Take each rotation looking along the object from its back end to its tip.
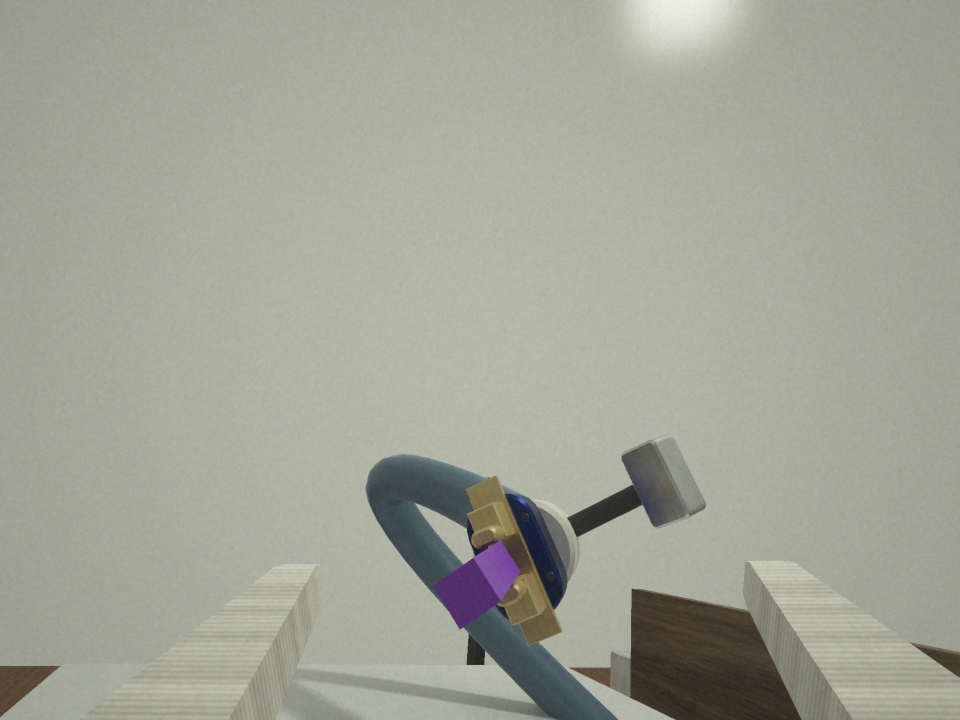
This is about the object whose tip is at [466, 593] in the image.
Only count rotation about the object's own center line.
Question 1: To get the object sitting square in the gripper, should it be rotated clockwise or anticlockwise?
Anticlockwise
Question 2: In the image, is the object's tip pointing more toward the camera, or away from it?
Toward
